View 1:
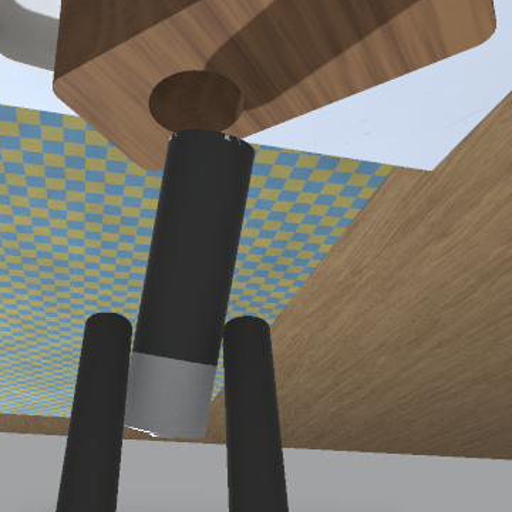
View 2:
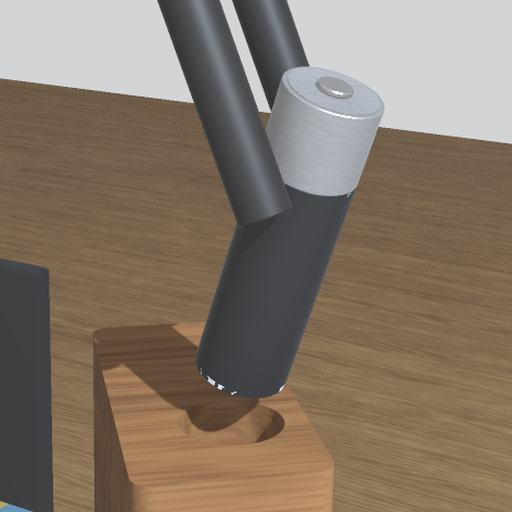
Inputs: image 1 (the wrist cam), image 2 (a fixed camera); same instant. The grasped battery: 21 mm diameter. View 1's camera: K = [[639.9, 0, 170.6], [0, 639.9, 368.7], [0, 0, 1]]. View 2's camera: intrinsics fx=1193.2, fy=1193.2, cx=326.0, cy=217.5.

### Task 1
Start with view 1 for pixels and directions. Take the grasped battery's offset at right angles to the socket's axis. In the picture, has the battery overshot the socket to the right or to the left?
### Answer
It has overshot to the right.
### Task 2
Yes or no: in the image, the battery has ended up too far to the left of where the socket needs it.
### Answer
No
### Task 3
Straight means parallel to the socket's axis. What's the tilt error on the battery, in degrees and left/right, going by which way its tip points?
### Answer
9° right
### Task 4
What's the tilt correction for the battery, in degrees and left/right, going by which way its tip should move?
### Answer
9° left
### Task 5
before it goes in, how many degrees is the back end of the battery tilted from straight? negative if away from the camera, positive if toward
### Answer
-19°
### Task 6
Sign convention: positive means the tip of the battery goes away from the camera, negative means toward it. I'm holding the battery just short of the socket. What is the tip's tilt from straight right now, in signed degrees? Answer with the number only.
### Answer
-19
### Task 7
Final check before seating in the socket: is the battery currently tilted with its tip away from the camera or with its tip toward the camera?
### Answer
It is tilted with its tip 19° toward the camera.
